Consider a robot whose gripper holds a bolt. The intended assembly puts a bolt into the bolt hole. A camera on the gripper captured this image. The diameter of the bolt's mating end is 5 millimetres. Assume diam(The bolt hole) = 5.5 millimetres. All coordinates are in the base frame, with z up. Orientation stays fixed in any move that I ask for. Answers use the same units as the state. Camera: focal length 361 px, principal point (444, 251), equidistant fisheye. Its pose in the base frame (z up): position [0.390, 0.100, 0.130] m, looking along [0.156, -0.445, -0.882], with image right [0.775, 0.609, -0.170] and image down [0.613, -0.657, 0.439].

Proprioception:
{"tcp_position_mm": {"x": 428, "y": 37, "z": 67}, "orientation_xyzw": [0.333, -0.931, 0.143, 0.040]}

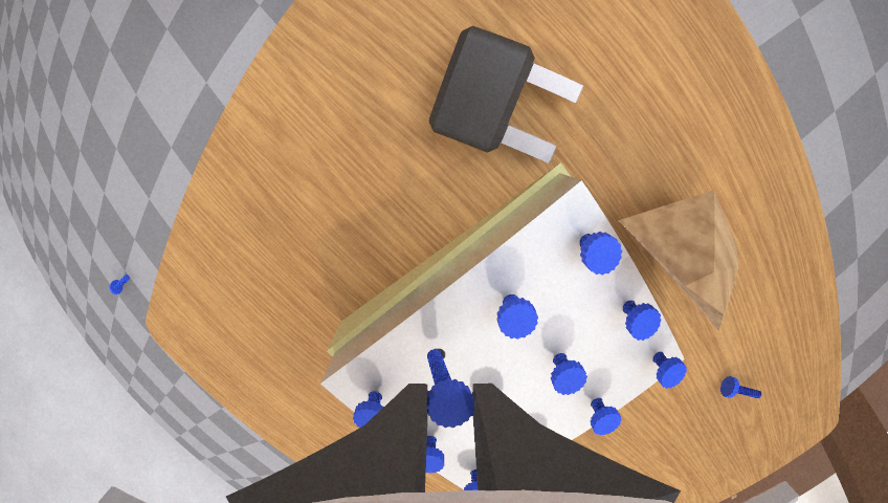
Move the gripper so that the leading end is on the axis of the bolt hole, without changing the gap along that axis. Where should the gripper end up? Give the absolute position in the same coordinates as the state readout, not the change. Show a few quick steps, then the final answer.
Now at {"x": 428, "y": 37, "z": 67}
Move by {"x": 3, "y": -2, "z": 0}
x: 428 + 3 = 431
y: 37 - 2 = 35
z: 67 + 0 = 67
Answer: {"x": 431, "y": 35, "z": 67}
